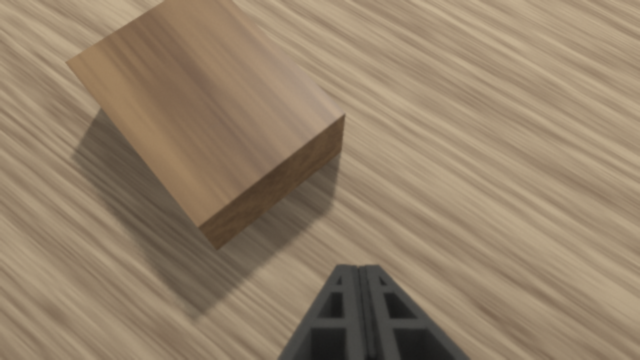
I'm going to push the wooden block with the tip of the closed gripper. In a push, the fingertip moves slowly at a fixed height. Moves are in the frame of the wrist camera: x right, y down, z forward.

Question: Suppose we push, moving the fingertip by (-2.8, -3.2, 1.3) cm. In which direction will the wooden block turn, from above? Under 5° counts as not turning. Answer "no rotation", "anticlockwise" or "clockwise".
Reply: no rotation

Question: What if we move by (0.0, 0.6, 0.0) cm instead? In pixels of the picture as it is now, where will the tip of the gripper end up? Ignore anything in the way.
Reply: (357, 295)

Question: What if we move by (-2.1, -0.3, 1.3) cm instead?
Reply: (280, 251)

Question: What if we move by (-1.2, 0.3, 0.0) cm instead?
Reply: (311, 283)

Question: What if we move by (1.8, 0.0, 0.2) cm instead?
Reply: (424, 270)

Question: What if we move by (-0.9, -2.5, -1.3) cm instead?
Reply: (322, 175)

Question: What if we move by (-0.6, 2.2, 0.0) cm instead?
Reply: (334, 355)
